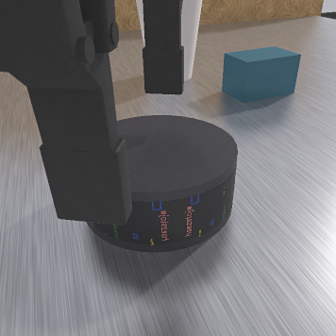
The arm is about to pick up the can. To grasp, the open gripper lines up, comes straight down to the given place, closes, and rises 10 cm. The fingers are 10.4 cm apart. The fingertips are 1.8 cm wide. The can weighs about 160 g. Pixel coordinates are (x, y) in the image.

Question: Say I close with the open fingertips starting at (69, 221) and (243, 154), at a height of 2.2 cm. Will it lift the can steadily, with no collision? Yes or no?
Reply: Yes
